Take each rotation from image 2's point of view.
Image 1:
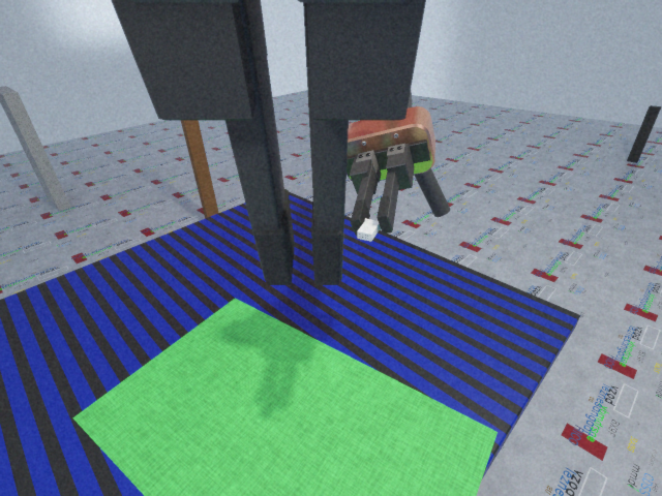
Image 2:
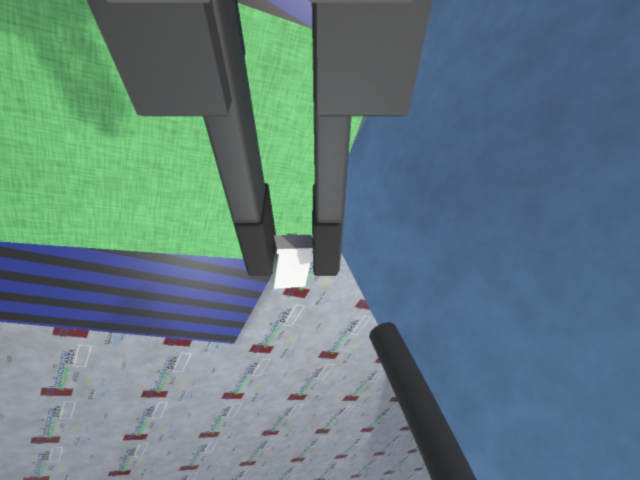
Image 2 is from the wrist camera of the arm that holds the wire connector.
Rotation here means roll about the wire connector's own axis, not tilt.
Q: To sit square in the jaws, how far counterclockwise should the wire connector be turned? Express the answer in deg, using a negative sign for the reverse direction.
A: -15

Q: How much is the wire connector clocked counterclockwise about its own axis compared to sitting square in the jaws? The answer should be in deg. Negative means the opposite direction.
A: 15
